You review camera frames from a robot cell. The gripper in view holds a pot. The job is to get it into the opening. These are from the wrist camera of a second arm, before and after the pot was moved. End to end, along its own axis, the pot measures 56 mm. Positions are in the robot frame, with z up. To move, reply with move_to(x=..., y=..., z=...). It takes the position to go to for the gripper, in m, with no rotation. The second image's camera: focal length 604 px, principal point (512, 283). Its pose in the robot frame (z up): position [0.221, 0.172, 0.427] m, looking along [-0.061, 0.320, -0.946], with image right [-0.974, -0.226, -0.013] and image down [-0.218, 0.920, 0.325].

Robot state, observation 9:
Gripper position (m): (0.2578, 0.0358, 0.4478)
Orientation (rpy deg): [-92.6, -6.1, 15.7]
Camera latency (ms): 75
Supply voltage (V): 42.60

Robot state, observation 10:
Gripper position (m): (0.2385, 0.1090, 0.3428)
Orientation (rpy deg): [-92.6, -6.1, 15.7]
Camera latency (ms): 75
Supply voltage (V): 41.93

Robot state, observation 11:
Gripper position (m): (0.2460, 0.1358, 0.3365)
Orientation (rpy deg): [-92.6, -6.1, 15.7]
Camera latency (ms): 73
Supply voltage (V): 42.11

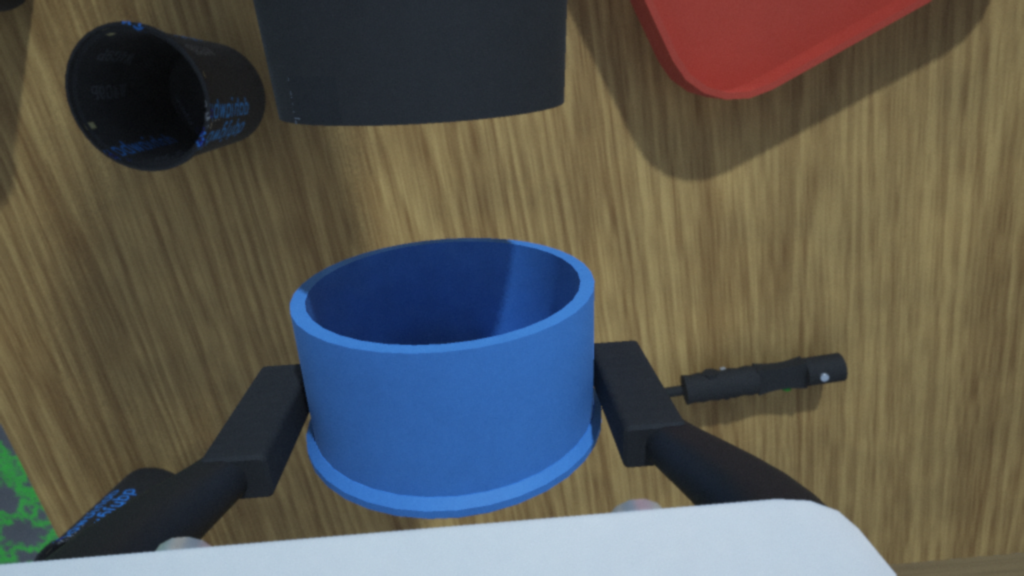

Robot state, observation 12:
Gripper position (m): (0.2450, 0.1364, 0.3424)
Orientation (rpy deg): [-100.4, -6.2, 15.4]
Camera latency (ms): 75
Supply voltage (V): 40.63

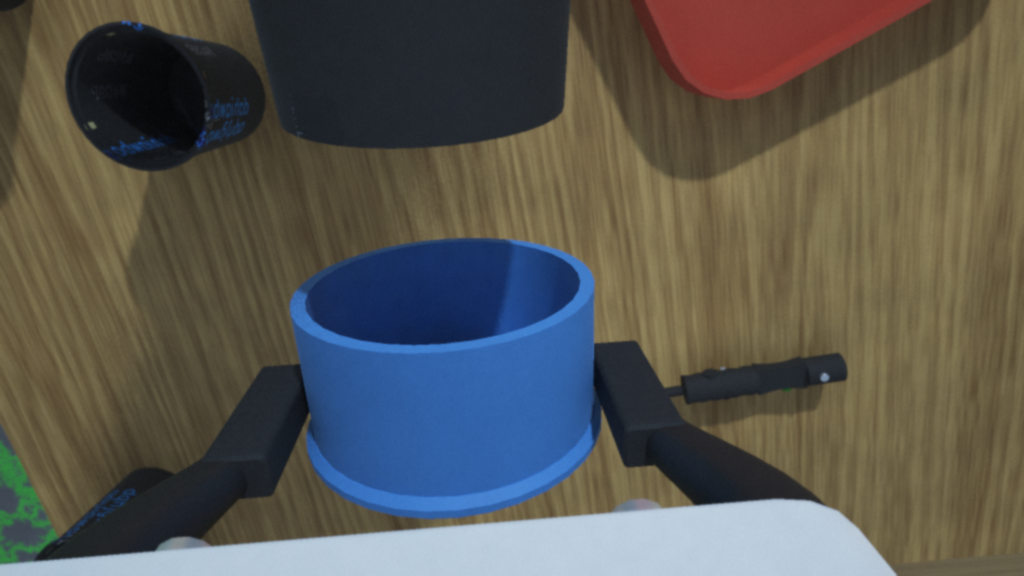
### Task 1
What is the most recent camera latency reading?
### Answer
75 ms
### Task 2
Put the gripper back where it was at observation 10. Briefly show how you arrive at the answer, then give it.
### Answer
Now at (0.2450, 0.1364, 0.3424)
Move by (-0.0065, -0.0274, 0.0004)
x: 0.2450 - 0.0065 = 0.2385
y: 0.1364 - 0.0274 = 0.1090
z: 0.3424 + 0.0004 = 0.3428
Answer: move_to(x=0.2385, y=0.1090, z=0.3428)
